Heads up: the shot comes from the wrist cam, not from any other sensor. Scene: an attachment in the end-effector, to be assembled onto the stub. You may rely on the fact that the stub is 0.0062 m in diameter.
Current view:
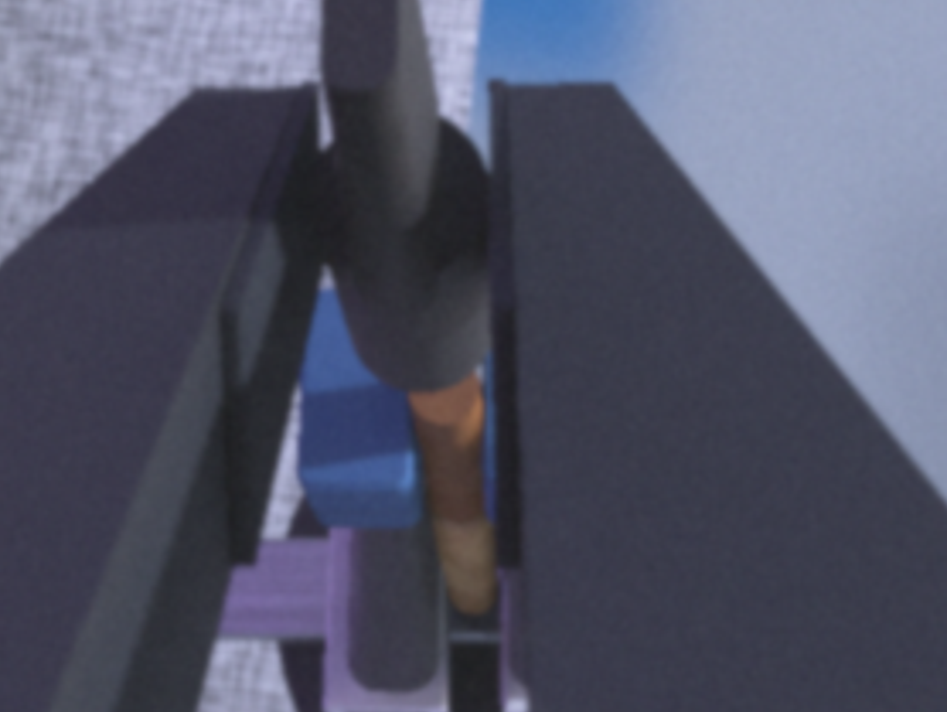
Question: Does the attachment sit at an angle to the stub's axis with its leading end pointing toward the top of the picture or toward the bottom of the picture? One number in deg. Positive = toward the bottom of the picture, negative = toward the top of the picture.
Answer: 1
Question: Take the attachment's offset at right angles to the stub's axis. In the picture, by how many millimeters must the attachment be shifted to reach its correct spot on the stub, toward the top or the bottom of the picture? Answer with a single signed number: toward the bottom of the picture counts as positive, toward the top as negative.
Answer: -1.6 mm
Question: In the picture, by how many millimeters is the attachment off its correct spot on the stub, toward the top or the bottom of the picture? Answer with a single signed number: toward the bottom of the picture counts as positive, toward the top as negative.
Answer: +1.6 mm
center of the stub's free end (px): (443,385)
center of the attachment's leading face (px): (422,316)
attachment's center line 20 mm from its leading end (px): (403,213)
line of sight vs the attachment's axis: 17 degrees
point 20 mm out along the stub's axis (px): (433,316)
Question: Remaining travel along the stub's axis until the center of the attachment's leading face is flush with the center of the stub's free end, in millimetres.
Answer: Hard to tell from nearly end-on: roughly 23 to 38 mm. A look from the side would settle it.
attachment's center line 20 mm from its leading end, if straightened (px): (406,218)
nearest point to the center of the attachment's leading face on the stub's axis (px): (430,293)
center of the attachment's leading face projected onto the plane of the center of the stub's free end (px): (437,405)
